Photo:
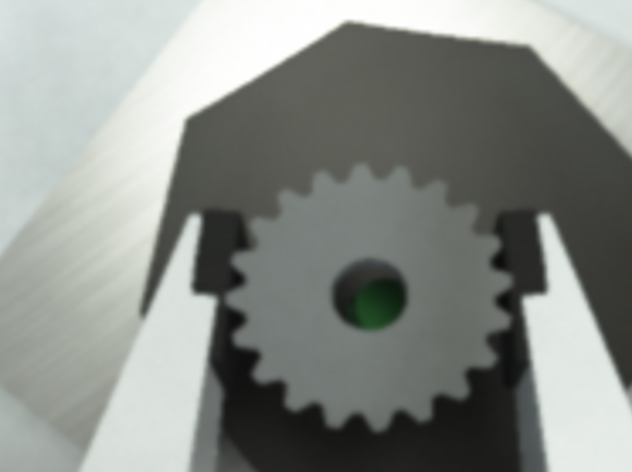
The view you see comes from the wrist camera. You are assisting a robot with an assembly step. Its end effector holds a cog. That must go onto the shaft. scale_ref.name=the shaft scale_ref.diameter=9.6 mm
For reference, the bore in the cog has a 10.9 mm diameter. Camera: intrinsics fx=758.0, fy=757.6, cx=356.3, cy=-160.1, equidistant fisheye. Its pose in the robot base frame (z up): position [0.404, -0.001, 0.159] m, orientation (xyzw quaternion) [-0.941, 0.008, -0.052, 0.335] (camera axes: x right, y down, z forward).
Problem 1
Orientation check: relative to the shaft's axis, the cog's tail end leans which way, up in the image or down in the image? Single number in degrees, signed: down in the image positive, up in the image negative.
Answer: -1.5
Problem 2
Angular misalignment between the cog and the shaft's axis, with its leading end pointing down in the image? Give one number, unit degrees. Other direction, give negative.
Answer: 1.5
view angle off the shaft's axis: 8.4 degrees
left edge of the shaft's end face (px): (355, 305)
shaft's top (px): (385, 305)
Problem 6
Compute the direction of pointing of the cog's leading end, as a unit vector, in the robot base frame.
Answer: [0.11, -0.03, -0.99]
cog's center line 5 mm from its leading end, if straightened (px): (373, 297)
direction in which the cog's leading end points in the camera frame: [0.02, 0.65, 0.76]
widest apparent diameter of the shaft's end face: 60 px
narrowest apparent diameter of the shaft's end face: 56 px
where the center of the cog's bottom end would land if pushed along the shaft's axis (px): (363, 303)
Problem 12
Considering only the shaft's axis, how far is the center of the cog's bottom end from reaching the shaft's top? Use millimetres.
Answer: Hard to tell when looking along the axis: probably 4 to 18 mm. A look from the side would help.
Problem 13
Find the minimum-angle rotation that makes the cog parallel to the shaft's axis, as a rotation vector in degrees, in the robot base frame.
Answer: [2, 6, 0]
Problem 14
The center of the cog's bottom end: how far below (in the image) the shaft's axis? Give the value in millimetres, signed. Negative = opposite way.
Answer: 0
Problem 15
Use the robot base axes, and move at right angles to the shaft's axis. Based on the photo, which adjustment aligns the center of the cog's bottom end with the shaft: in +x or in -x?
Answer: +x
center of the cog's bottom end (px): (369, 299)
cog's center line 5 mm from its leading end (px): (369, 296)
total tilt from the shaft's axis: 6.4 degrees
